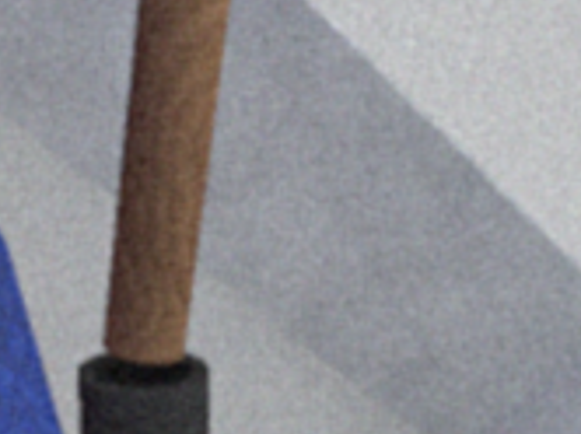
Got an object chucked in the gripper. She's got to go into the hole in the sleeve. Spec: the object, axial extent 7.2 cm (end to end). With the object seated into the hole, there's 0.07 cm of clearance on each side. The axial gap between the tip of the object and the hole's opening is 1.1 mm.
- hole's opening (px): (143, 369)
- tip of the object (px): (143, 348)
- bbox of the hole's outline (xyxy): [92, 352, 193, 387]
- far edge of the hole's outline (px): (142, 352)
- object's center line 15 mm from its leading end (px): (164, 170)
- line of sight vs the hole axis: 69°
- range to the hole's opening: 10.8 cm
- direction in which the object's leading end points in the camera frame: [-0.13, 0.92, 0.37]
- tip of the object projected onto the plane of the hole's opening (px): (143, 361)
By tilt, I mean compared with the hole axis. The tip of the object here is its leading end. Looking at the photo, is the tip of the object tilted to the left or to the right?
To the left.
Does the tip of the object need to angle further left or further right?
Further right
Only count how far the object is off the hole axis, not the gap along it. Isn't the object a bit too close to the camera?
No
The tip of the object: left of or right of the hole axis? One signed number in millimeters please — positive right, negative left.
0.0
